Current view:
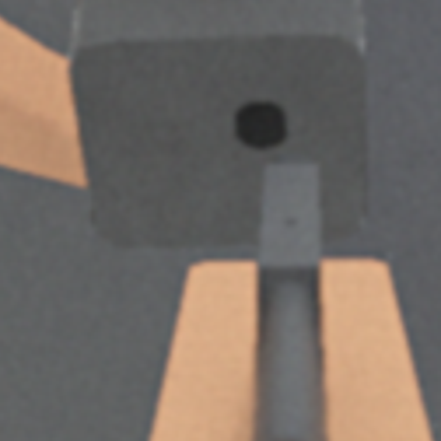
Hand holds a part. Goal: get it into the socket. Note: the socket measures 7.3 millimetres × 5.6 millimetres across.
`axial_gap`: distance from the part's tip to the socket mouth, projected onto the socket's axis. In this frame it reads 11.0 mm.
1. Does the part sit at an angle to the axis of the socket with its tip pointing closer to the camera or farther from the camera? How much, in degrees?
Farther, 21°
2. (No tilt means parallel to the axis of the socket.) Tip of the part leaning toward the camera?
No
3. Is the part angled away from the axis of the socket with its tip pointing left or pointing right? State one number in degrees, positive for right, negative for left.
1
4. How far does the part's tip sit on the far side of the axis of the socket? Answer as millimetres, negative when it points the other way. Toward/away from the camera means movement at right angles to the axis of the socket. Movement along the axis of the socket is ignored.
-2.2
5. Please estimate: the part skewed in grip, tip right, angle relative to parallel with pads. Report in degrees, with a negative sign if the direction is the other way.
1
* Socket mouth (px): (260, 126)
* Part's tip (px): (292, 180)
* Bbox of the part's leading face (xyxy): [270, 152, 315, 208]
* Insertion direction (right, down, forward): [-0.02, -0.63, 0.77]
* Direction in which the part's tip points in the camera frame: [0.00, -0.31, 0.95]
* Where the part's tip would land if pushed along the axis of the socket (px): (291, 111)
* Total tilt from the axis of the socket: 21°
